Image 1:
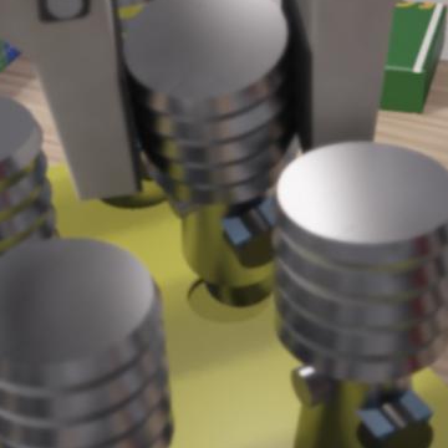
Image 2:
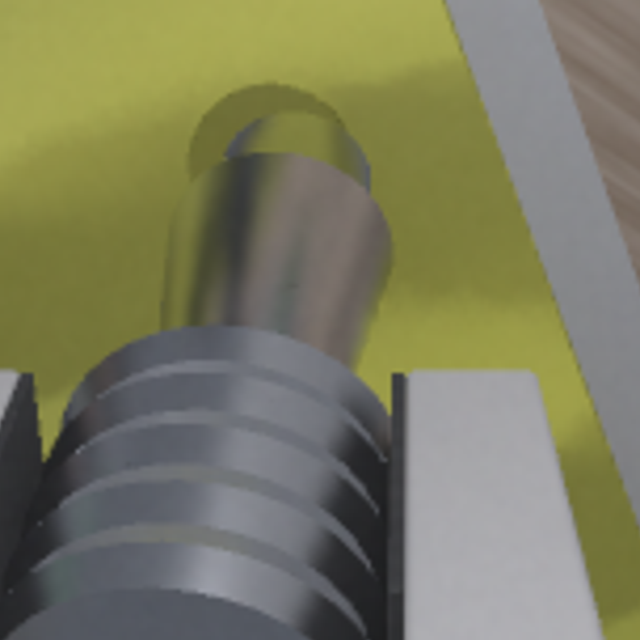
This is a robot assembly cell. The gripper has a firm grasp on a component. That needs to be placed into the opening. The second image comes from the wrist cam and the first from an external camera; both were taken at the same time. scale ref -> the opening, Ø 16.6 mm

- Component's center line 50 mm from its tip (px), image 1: x=215, y=111
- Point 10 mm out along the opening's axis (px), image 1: x=226, y=255
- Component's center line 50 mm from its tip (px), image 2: x=217, y=536
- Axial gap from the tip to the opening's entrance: 0.4 cm
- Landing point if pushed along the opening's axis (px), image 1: x=242, y=293
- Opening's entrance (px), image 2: x=271, y=166
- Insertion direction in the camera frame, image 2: [-0.04, -0.25, 0.97]
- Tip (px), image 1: x=241, y=277
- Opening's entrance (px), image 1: x=228, y=294
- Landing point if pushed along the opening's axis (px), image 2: x=298, y=164
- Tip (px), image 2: x=297, y=174
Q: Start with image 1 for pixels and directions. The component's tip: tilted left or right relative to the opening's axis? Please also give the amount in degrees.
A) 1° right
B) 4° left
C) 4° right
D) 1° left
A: C
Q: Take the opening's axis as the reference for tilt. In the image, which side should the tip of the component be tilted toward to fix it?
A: Left
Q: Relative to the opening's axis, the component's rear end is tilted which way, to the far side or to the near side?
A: Near side
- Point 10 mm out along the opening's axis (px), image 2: x=266, y=190
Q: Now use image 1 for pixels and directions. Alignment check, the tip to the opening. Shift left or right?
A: Left
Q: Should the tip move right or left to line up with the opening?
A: Left
